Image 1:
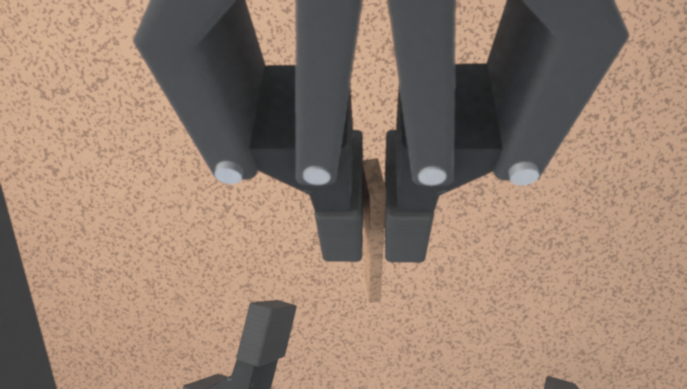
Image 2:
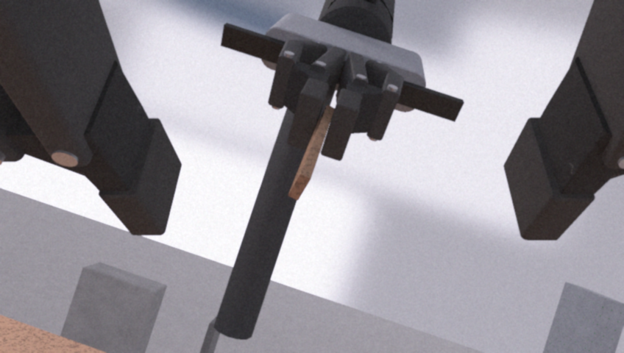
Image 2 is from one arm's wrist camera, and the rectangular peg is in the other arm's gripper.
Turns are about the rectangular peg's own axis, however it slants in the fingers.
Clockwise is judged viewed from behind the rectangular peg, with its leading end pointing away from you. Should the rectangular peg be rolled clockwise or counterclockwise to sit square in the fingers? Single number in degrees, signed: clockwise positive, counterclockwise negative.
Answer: 11
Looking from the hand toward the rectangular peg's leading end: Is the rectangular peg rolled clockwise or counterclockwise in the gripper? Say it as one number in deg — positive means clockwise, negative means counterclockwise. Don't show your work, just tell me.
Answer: -11
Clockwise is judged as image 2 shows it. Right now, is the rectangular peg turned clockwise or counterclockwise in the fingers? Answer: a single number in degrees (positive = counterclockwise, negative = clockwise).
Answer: -11
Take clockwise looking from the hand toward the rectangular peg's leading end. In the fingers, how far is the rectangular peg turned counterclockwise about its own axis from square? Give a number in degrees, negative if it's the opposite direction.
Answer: 11
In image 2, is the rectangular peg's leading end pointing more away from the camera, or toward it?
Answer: toward
